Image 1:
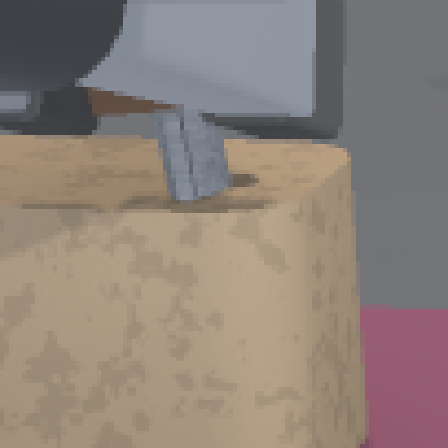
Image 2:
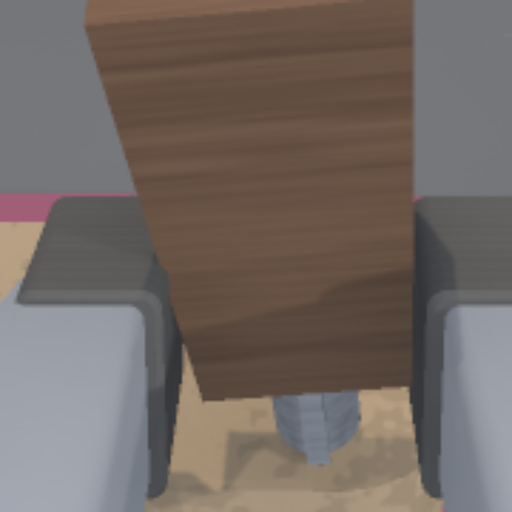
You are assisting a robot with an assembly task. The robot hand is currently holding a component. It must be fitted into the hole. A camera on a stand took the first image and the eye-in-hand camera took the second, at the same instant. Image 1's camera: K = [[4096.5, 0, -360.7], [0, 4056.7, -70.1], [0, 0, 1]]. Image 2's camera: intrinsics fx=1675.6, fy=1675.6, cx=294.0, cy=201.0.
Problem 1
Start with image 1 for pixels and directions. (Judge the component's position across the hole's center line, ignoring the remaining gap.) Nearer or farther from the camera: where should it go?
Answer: farther
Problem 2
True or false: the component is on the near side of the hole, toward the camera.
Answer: True
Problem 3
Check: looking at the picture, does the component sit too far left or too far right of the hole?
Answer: Too far left
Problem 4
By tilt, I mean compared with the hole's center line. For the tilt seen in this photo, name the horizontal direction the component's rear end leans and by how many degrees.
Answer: Left, 7°
